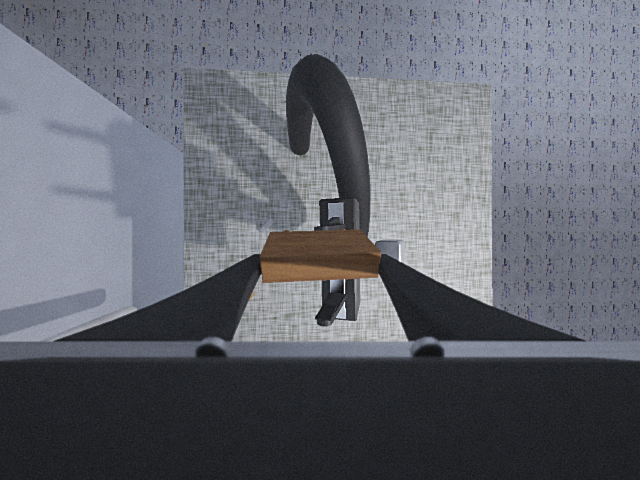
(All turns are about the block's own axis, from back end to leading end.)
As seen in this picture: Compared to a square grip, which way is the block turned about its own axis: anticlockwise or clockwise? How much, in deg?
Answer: 0 degrees
